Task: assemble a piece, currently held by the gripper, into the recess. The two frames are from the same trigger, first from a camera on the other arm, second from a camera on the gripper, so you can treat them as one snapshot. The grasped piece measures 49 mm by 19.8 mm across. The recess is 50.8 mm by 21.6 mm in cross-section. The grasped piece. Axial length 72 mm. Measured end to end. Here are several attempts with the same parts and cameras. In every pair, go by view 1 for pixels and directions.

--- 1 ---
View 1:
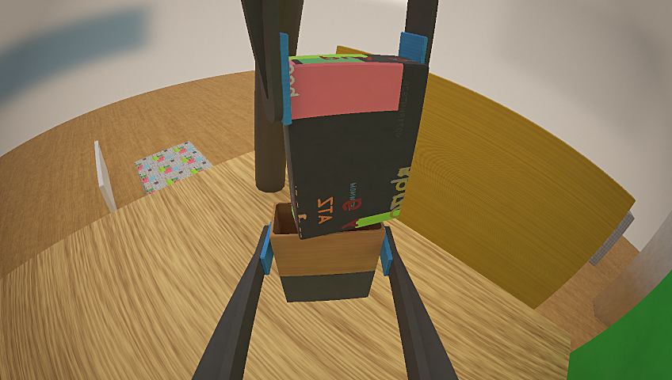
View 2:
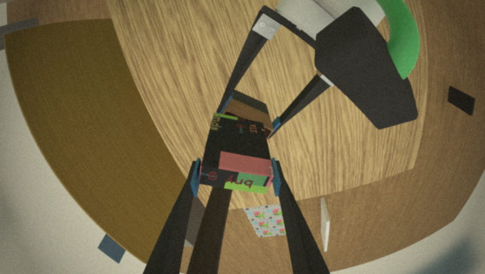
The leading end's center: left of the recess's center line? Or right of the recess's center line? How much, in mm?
Right, 9.2 mm
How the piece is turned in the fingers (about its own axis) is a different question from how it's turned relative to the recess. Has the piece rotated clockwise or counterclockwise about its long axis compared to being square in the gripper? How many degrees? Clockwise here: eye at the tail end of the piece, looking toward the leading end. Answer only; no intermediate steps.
Clockwise, 13 degrees
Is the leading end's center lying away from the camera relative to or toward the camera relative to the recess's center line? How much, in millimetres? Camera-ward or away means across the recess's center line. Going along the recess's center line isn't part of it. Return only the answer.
Away, 0.6 mm
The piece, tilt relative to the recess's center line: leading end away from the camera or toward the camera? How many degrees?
0 degrees
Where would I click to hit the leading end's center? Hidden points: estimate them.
[345, 215]

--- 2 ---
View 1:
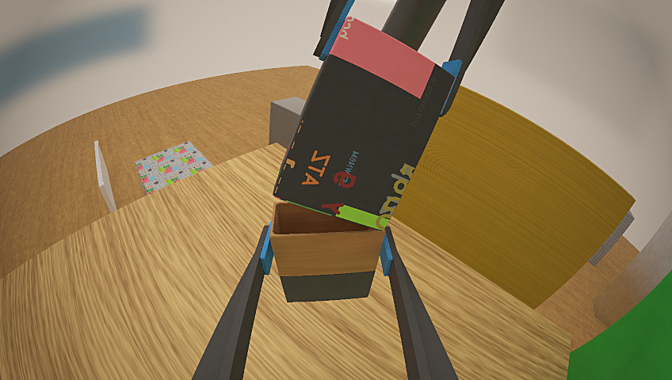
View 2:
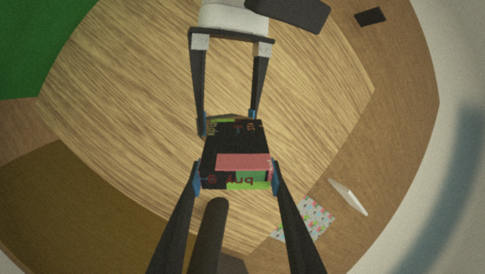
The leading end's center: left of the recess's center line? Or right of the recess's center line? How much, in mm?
Right, 0.8 mm
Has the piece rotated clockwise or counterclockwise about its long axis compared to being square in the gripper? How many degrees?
0 degrees
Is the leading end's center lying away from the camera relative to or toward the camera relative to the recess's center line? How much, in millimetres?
Toward, 7.2 mm
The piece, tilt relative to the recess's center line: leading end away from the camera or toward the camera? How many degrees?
Toward, 21 degrees
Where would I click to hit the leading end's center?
[328, 206]

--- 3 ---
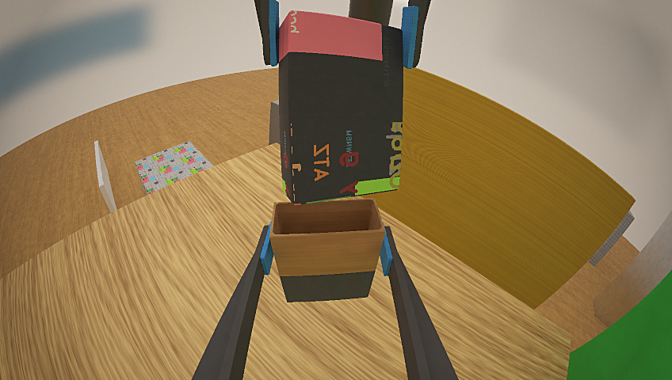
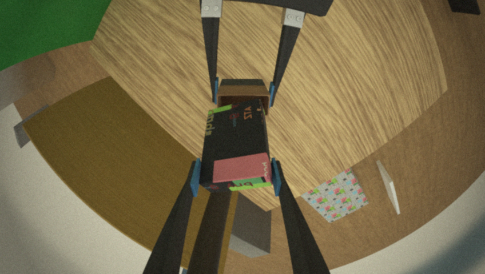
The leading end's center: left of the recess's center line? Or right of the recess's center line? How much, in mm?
Right, 6.7 mm
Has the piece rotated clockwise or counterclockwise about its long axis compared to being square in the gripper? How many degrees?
Counterclockwise, 18 degrees
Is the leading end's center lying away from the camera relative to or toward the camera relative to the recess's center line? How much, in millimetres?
Toward, 0.6 mm
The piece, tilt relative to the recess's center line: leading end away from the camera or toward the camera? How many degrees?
Toward, 21 degrees
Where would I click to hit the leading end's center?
[341, 190]

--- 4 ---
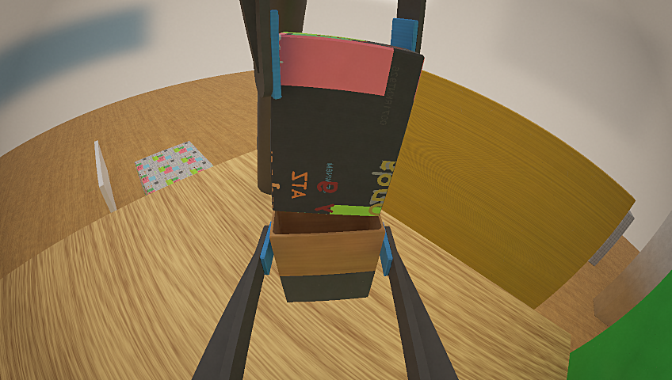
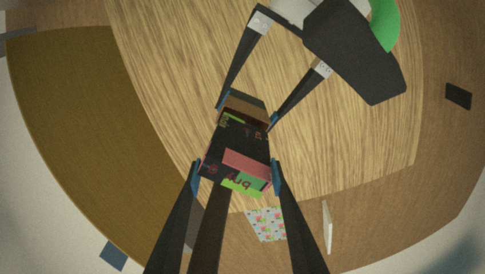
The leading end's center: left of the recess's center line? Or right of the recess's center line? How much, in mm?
Left, 0.2 mm
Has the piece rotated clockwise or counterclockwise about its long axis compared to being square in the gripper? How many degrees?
Clockwise, 26 degrees
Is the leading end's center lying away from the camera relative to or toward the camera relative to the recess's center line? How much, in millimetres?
Away, 3.3 mm
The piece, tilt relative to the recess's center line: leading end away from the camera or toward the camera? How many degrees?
0 degrees
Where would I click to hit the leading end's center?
[326, 200]

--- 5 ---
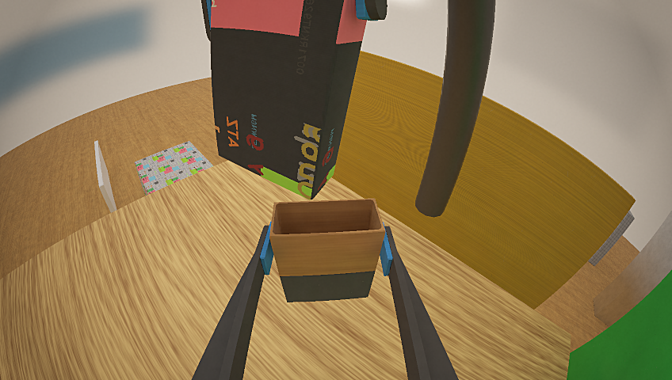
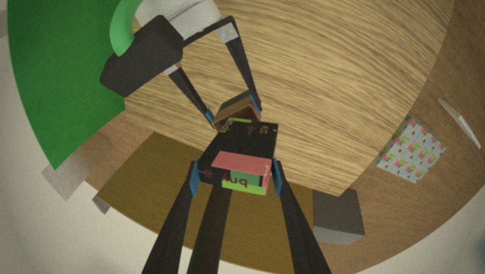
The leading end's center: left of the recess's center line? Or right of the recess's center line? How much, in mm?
Left, 22.4 mm
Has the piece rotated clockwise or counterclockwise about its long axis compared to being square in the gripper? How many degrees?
0 degrees
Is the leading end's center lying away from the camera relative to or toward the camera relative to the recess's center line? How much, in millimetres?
Away, 5.1 mm
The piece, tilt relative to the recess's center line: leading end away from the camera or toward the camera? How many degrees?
Away, 5 degrees
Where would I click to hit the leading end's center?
[273, 164]
